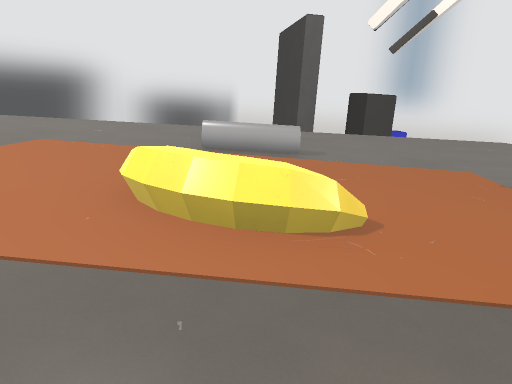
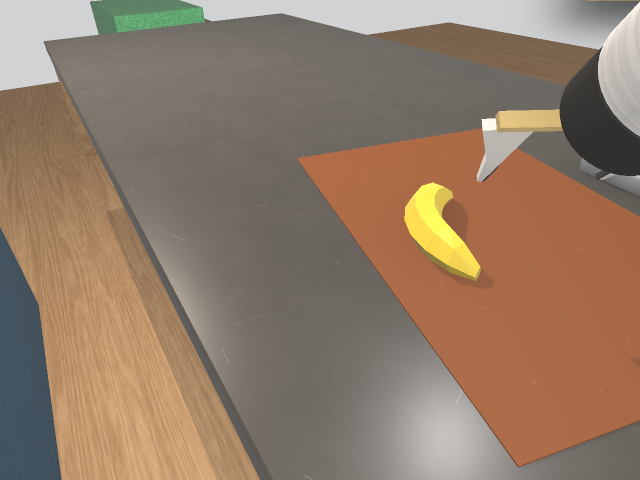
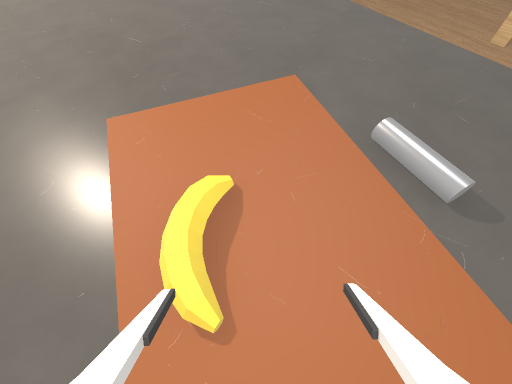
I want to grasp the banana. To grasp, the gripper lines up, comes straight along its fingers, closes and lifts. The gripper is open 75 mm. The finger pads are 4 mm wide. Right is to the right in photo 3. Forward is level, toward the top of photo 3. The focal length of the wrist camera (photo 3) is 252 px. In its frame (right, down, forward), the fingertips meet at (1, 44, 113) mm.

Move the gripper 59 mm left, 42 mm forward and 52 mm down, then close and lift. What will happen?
The fingers miss it, and close on air.
